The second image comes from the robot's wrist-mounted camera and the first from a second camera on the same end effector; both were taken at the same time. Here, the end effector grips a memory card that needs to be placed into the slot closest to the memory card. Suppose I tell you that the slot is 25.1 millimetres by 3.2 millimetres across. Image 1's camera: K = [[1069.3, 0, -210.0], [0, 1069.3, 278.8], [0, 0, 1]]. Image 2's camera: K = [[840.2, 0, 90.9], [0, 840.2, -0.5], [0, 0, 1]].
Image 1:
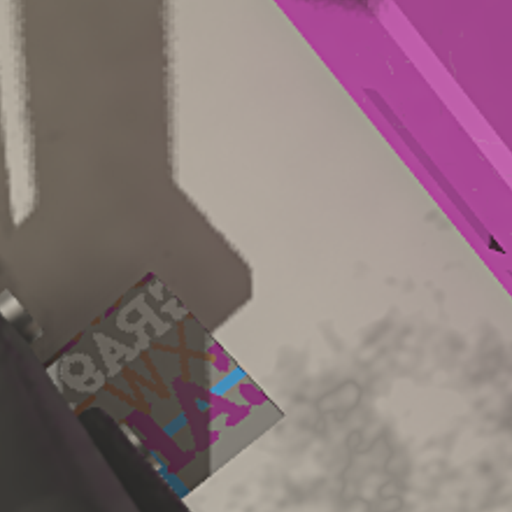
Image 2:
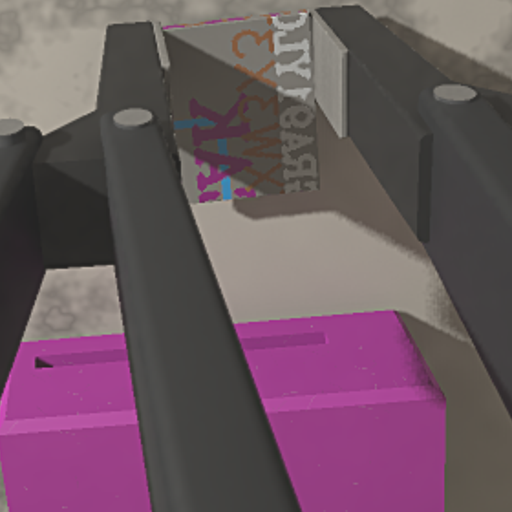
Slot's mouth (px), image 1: (434, 171)
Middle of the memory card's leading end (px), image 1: (218, 343)
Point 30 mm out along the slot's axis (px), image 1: (221, 343)
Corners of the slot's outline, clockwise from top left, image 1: (360, 87), (375, 89), (506, 254), (489, 248)
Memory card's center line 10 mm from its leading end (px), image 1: (152, 398)
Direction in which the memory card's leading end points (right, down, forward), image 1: [0.72, -0.67, -0.19]
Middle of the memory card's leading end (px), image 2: (249, 195)
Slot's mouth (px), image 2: (258, 343)
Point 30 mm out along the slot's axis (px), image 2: (250, 197)
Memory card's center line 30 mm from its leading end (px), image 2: (235, 31)
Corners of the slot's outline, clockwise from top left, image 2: (188, 343), (324, 331), (329, 343), (190, 355)
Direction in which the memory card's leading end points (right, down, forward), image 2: [0.13, 0.96, 0.26]
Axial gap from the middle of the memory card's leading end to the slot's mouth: 30.2 mm
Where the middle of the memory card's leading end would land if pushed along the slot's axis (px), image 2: (257, 341)
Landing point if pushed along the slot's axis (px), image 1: (432, 170)
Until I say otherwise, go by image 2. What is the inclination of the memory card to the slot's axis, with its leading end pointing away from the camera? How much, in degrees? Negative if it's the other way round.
-1
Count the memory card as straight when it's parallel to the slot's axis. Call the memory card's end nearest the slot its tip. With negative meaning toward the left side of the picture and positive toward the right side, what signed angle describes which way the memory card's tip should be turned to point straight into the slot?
-2°
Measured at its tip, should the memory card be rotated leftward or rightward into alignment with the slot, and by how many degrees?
Leftward, 2°
